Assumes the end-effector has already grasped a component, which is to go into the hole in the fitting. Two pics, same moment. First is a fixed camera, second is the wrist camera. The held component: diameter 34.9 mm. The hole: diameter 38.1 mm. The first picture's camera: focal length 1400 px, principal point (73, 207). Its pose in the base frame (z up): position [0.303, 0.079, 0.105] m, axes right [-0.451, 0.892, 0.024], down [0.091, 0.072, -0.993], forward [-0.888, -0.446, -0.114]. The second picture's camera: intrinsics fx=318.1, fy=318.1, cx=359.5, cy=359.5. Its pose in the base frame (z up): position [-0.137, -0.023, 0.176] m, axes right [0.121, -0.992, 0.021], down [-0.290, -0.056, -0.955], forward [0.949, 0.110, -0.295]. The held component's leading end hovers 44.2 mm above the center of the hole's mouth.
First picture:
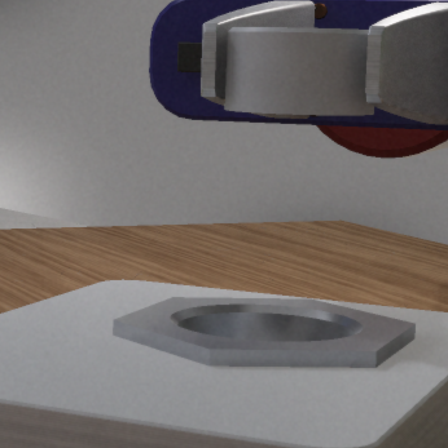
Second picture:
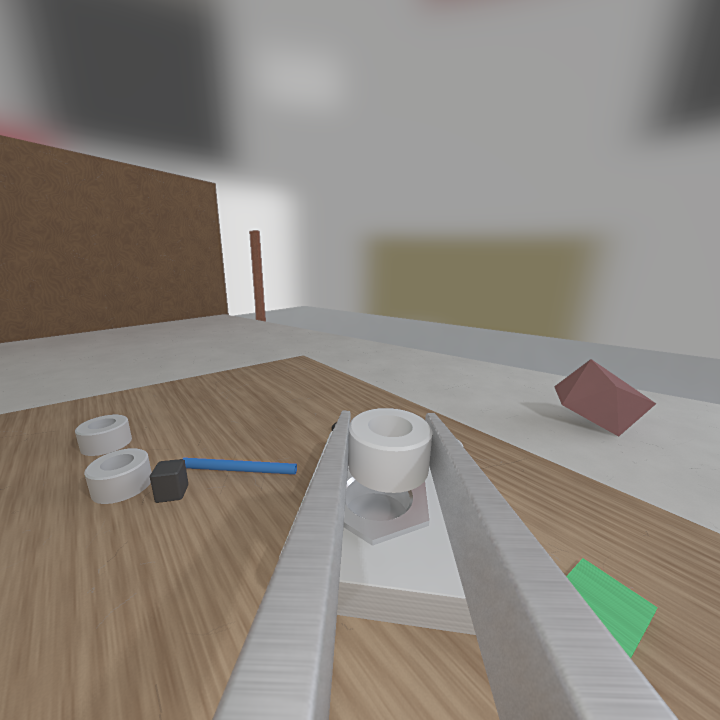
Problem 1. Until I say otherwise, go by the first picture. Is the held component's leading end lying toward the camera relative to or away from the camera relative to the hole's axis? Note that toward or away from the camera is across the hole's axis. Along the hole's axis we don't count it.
away
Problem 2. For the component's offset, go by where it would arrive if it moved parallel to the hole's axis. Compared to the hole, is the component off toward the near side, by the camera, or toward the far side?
Toward the far side, 34.7 mm.
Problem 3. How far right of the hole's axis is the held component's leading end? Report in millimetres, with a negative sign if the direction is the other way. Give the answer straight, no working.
5.6
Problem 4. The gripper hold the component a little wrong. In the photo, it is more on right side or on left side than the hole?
Right side
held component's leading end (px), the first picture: (298, 111)
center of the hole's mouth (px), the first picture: (265, 321)
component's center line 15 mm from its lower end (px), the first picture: (301, 47)
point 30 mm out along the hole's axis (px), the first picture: (270, 183)
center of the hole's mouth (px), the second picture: (377, 493)
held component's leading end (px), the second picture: (388, 465)
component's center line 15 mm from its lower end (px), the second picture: (389, 434)
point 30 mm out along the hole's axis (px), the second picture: (379, 448)
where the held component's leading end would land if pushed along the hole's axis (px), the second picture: (383, 544)
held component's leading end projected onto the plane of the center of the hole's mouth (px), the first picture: (291, 295)
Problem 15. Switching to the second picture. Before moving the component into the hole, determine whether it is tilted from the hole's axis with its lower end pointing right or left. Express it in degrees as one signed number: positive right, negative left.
0
